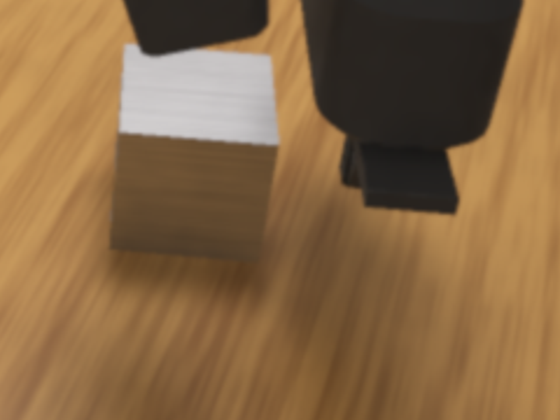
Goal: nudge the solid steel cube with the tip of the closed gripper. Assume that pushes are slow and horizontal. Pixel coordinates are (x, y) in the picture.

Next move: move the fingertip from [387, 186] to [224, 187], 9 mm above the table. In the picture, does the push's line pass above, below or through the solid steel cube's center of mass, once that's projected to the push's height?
Through it

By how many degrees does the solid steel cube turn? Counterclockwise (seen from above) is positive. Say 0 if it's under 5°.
0
